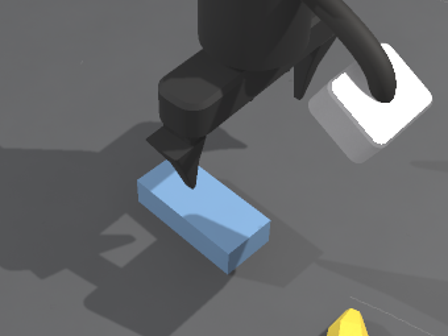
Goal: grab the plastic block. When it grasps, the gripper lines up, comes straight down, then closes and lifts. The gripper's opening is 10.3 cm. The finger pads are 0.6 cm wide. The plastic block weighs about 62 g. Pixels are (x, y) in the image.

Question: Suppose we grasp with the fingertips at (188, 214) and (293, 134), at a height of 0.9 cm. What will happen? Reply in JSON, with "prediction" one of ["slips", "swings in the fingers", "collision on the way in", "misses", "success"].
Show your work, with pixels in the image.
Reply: Way in: a finger hits the plastic block at (191, 204).
Answer: {"prediction": "collision on the way in"}
